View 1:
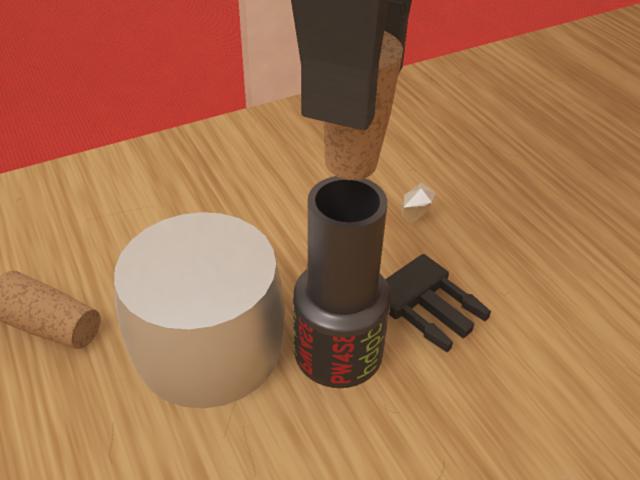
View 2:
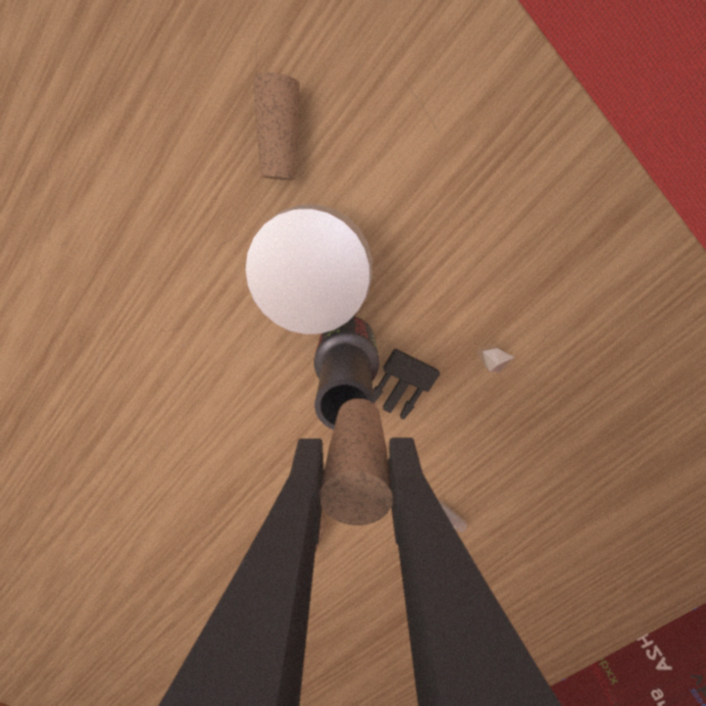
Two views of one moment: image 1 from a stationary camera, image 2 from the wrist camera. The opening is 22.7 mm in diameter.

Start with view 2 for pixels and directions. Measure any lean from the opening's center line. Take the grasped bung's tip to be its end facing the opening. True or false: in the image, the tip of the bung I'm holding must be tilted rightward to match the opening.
False
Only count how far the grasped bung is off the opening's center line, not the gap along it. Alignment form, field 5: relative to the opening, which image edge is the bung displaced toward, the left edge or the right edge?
Right edge
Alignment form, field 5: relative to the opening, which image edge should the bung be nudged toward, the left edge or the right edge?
Left edge
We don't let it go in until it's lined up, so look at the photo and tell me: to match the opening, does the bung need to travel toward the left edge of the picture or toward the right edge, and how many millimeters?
Toward the left edge, 6.5 mm
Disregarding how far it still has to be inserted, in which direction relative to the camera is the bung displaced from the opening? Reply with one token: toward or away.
toward
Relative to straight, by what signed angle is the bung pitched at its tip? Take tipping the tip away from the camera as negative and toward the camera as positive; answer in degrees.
+3.1°
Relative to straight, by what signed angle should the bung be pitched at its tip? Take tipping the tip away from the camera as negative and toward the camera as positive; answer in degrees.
-3.1°
